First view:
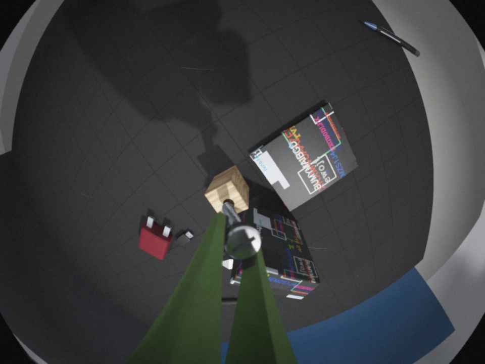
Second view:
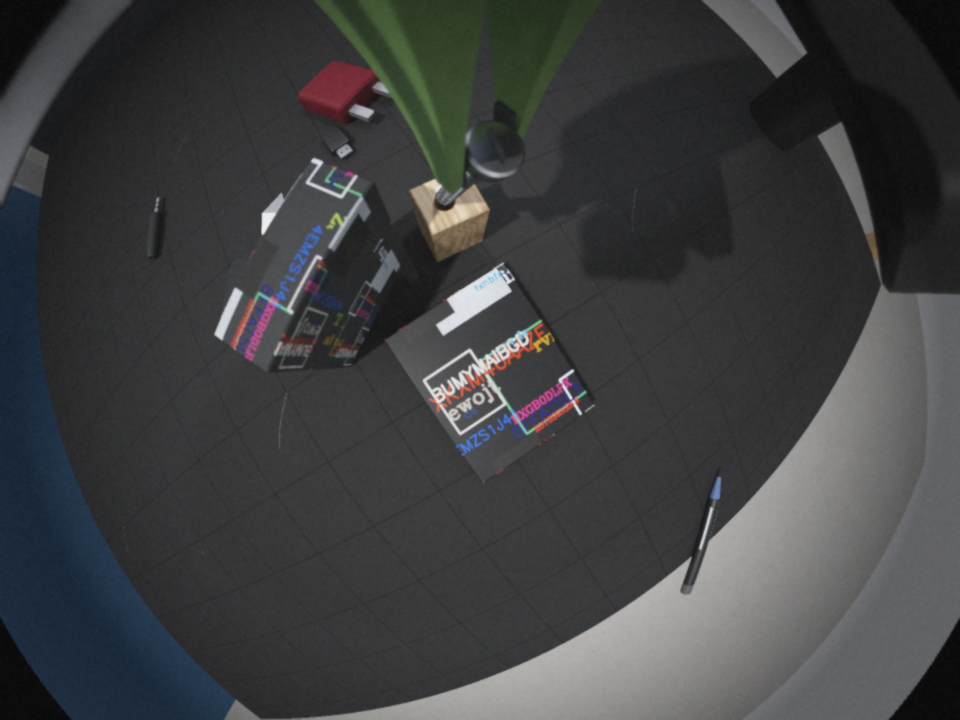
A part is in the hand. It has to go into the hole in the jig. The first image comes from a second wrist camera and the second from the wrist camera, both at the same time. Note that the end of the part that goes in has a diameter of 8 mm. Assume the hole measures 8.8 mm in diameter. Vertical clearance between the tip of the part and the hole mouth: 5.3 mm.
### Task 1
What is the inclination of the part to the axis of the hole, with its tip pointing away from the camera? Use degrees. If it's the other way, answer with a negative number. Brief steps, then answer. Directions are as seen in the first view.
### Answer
Tip at (227, 207)
50 mm back along its center line: (240, 238)
If it were straight, that would be at (214, 261)
The difference has a component of 23.4 px towards the camera
At about 1.56 px/mm, that's 23.4 / 1.56 = 15.0 mm
Its tail end leans asin(15.0 / 50) = 17° that way, so its tip points away from the camera
Answer: 17
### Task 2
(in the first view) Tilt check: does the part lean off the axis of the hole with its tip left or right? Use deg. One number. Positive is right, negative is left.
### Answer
-10
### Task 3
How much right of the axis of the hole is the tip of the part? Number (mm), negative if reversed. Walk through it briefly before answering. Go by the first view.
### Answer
Tip at (227, 207), hole at (228, 204)
Gap along the axis ≈ 5.3 mm
Pushed straight in, it lands at (228, 203)
Its miss has a component of 0.4 px left
Scale that way ≈ 1.37 px/mm
Offset = 0.4 / 1.37 = 0.3 mm
Answer: -0.3
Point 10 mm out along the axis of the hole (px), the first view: (226, 211)
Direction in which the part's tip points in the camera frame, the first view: [-0.20, -0.12, 0.97]
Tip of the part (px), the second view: (444, 195)
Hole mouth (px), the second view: (444, 201)
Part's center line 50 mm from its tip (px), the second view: (488, 154)
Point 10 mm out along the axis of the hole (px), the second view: (444, 190)
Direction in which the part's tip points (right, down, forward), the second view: [-0.31, -0.25, 0.92]
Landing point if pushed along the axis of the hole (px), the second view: (445, 201)
